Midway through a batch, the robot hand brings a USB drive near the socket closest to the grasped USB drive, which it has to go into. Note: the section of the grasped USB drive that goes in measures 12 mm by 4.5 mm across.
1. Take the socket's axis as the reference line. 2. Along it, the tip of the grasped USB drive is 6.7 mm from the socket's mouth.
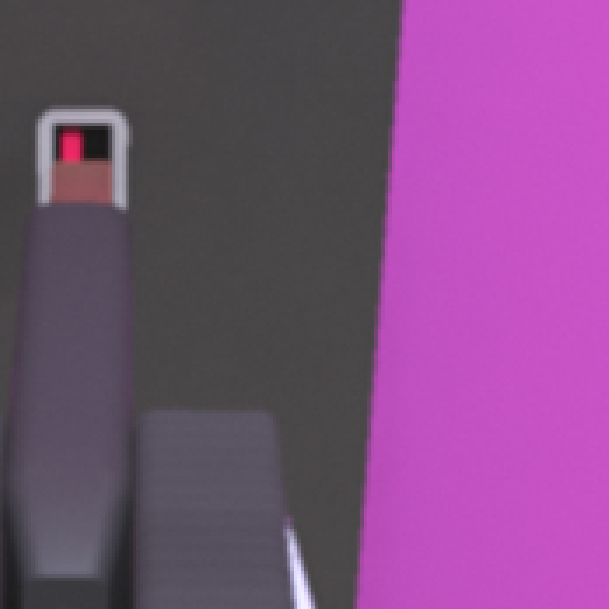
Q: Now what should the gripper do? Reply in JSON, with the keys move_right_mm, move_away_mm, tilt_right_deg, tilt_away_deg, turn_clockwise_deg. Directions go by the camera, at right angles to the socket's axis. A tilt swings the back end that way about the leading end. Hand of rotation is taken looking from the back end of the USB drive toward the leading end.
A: {"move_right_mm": -0.1, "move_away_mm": -0.1, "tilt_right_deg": 0, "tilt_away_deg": 0, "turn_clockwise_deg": 0}
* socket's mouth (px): (82, 195)
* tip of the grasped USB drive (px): (82, 233)
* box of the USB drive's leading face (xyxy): [51, 159, 112, 304]
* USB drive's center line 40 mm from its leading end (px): (71, 519)
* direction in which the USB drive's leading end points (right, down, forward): [0.03, -0.53, 0.85]
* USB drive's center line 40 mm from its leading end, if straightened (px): (71, 518)
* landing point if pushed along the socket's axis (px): (83, 196)
